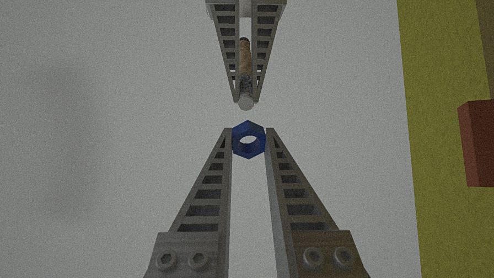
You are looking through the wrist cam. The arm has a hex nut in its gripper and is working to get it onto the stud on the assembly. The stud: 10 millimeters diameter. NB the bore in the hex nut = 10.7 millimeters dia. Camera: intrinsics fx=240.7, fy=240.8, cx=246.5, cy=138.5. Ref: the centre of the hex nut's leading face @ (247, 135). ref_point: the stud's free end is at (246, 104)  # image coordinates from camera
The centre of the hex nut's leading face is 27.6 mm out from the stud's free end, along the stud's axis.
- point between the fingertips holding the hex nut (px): (248, 140)
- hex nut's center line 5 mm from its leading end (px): (248, 140)
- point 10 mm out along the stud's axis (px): (246, 113)
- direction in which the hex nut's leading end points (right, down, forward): [-0.11, -0.57, 0.81]
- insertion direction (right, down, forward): [-0.02, -0.61, 0.79]
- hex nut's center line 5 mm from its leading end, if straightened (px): (247, 141)
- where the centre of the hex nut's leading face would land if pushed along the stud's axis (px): (246, 107)
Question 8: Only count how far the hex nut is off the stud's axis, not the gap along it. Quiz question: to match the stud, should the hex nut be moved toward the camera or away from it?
Toward it
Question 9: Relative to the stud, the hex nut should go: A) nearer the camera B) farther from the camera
A
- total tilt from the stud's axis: 5.7 degrees
